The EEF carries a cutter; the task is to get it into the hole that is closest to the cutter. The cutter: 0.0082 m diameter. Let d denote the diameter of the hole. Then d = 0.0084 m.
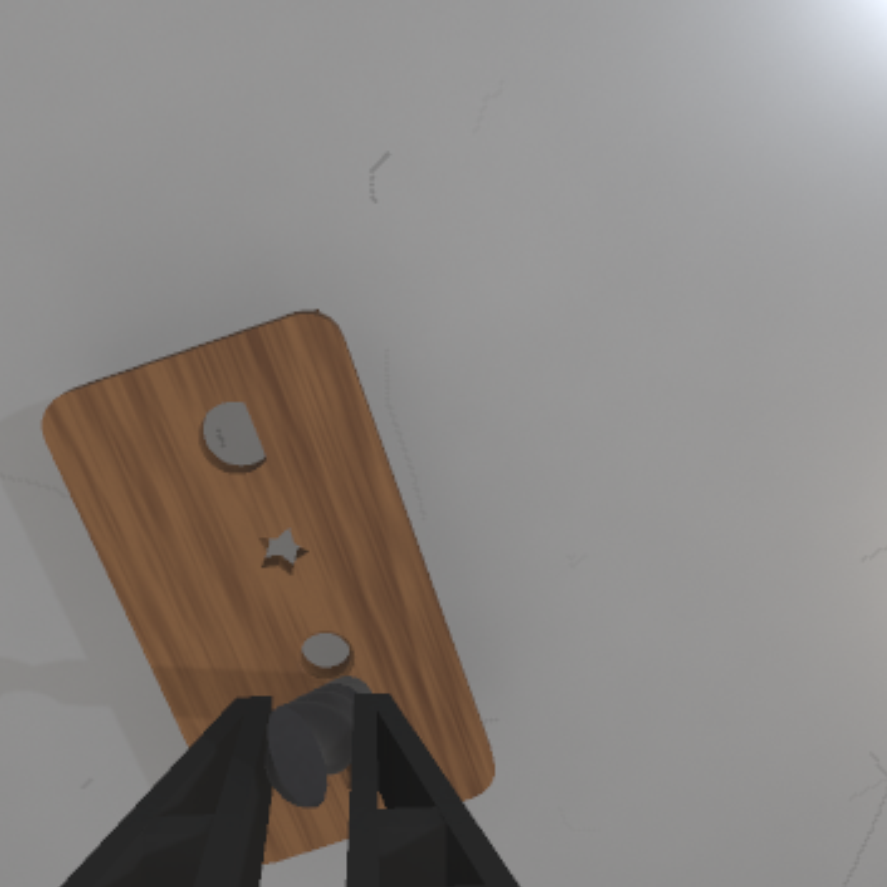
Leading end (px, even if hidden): (347, 702)
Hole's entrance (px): (325, 658)
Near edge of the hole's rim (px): (326, 635)
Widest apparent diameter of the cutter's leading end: 42 px
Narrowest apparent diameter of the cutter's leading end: 41 px
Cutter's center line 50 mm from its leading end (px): (326, 725)
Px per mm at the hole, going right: 6.1
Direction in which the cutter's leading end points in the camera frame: [-0.05, 0.15, 0.99]
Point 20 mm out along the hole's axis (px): (319, 718)
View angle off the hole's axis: 26.1°
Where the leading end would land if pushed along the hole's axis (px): (348, 675)
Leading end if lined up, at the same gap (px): (322, 684)
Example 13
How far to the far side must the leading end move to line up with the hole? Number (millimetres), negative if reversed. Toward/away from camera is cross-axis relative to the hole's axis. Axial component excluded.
-2.9
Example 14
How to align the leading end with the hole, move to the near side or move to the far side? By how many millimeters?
Near side, 2.9 mm
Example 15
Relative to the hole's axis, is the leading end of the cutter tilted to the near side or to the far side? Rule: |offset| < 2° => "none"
Far side
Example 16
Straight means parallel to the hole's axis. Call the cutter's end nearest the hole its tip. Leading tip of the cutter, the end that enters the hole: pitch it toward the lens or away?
Toward the lens
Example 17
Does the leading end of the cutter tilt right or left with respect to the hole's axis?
Right
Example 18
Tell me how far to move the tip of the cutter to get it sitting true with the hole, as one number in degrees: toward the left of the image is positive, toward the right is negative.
3.2°
